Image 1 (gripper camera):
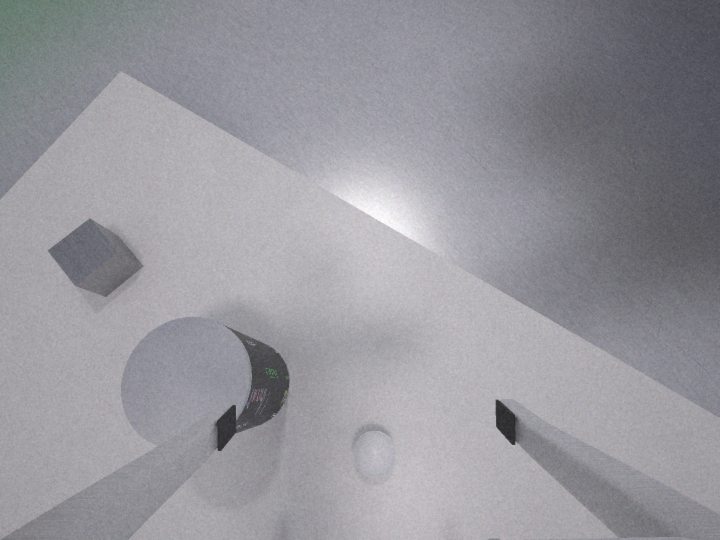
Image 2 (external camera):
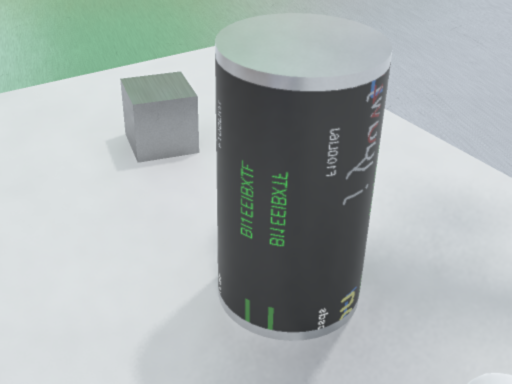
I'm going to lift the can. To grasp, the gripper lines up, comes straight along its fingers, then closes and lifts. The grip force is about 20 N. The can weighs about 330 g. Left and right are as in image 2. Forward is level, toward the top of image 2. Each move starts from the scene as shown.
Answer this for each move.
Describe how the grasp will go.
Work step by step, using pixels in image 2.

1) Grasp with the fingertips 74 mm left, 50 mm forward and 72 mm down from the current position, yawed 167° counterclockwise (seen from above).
Open fingertips: (215, 52) and (432, 116)
Their height above the table: 106 mm
Way in: clear.
The fingers overlap it by 18 mm from their tips.
Width at the pads: 65 mm
Once gripped, the pads press on it head-on.
Weight: about 330 g
Center of mass: (294, 180)
The pads can hold that.
Answer: It's held firmly, and lifts cleanly.

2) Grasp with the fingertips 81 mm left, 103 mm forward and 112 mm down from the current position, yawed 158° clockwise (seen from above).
Open fingertips: (186, 112) and (386, 116)
Their height above the table: 65 mm
Way in: clear.
Between the pads: nothing. They close 16 mm to the side of it.
Answer: The fingers miss it, and close on air.

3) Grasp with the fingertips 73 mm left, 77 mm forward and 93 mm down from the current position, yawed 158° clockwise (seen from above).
Open fingertips: (198, 98) and (419, 103)
Their height above the table: 85 mm
Way in: clear.
The fingers overlap it by 37 mm from their tips.
They meet a corner or a slope.
That's too steep for friction to hold.
Answer: It slips out as the fingers close.

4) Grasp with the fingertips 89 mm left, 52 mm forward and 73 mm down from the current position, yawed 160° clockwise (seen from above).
Open fingertips: (151, 77) and (400, 85)
Their height above the table: 105 mm
Way in: clear.
The fingers overlap it by 19 mm from their tips.
Width at the pads: 67 mm
Once gripped, the pads press on it about 5° from head-on.
Weight: about 330 g
Center of mass: (294, 180)
The pads can hold that.
Answer: It's held firmly, and lifts cleanly.

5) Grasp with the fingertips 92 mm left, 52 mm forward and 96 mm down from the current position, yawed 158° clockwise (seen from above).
Open fingertips: (147, 129) and (384, 135)
Their height above the table: 82 mm
Way in: clear.
The fingers overlap it by 43 mm from their tips.
Width at the pads: 65 mm
Once gripped, the pads press on it head-on.
Weight: about 330 g
Center of mass: (294, 180)
The pads can hold that.
Answer: It's held firmly, and lifts cleanly.
